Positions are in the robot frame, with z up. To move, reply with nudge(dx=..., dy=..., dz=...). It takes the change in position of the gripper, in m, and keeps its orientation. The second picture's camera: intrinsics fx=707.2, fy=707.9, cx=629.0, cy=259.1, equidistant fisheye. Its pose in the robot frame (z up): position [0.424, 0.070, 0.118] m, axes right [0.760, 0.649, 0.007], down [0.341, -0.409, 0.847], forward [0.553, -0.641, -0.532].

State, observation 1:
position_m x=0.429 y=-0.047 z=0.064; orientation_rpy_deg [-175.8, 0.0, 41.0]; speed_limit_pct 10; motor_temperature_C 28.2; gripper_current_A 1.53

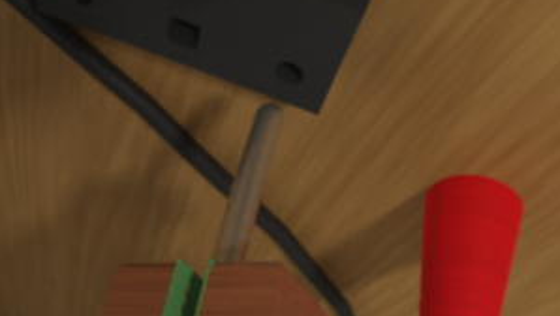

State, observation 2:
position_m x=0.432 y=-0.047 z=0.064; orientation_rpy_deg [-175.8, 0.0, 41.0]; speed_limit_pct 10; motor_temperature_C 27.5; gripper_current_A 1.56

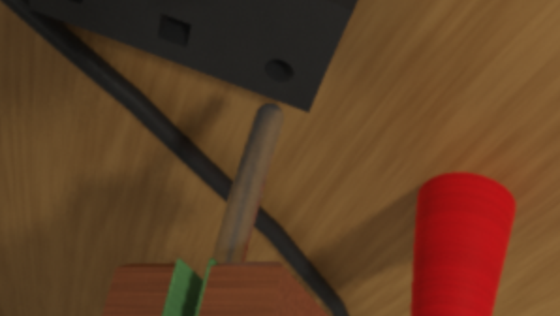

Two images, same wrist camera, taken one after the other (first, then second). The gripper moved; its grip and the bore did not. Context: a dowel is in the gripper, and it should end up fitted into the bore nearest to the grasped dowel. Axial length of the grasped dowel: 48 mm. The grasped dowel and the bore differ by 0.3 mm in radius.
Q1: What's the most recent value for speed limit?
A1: 10%
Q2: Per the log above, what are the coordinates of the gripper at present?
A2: x=0.432 y=-0.047 z=0.064
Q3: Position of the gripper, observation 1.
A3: x=0.429 y=-0.047 z=0.064
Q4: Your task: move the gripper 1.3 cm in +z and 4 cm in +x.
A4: nudge(dx=0.040, dy=0.000, dz=0.013)
